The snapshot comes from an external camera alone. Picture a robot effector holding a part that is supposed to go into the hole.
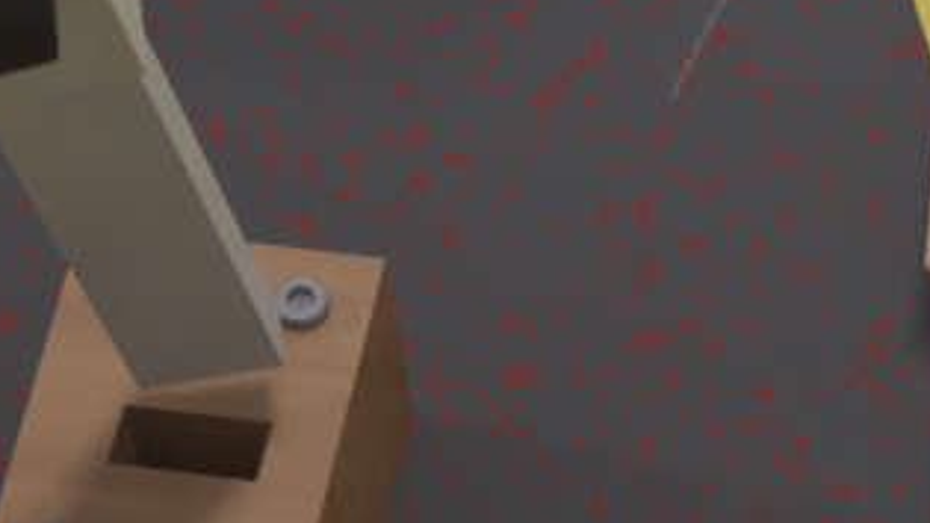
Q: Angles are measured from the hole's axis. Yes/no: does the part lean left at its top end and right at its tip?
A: yes
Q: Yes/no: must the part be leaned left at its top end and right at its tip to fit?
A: no
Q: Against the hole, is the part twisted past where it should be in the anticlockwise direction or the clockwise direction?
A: anticlockwise
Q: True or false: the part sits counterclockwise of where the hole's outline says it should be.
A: True.
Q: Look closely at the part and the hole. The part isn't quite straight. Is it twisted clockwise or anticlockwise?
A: anticlockwise
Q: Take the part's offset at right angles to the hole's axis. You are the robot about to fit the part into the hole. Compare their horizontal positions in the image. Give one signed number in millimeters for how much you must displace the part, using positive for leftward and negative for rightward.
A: +3.2 mm
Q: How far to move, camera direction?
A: 4.1 mm toward the camera.
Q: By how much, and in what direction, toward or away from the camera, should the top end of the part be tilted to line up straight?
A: 9.0° away from the camera
